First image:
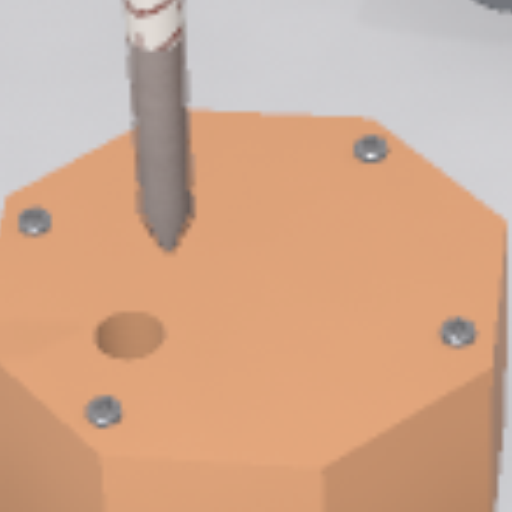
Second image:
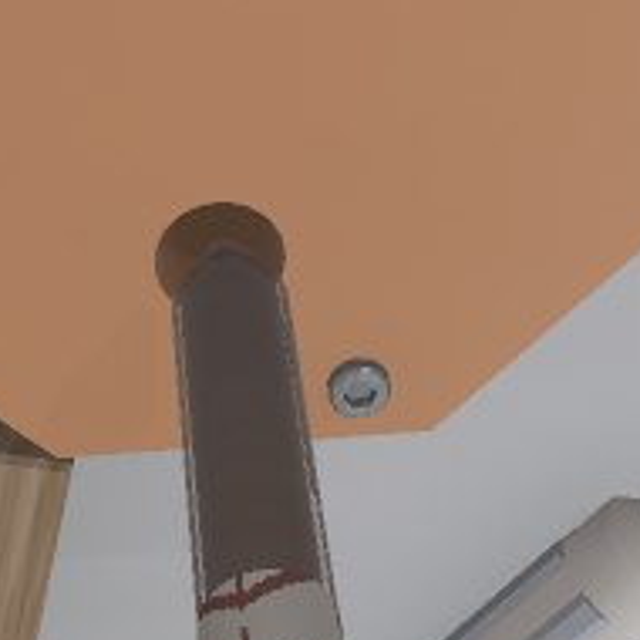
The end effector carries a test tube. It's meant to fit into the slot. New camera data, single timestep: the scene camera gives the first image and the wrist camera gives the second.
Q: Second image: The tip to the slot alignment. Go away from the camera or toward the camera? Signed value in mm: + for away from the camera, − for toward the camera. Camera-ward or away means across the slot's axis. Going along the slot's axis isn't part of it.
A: 8.8
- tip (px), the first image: [169, 249]
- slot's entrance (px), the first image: [129, 335]
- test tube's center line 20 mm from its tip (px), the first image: [163, 154]
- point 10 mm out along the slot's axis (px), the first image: [126, 289]
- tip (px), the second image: [223, 252]
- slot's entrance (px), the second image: [219, 260]
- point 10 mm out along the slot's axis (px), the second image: [226, 324]
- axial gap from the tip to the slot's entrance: 13.1 mm
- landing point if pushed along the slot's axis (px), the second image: [214, 169]
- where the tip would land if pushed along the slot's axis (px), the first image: [173, 310]
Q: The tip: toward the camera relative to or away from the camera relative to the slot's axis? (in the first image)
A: away
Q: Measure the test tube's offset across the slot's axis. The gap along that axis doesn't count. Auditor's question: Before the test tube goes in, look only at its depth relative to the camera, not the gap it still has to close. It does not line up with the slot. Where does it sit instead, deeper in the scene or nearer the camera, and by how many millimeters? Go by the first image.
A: Deeper in the scene, 5.0 mm
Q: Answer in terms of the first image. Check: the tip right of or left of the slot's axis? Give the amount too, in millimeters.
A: 7.2 mm right
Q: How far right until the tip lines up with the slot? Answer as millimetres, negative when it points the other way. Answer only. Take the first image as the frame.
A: -7.2
